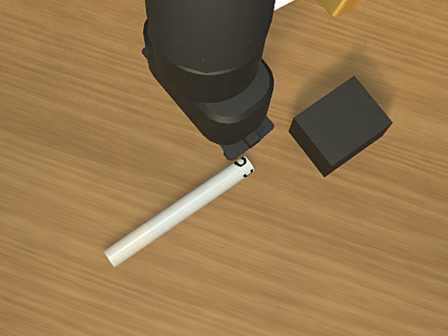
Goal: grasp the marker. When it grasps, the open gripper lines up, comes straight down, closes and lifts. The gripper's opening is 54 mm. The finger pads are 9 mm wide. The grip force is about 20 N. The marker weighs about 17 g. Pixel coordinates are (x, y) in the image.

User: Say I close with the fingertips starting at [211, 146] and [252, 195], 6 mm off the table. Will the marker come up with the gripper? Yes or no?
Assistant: Yes
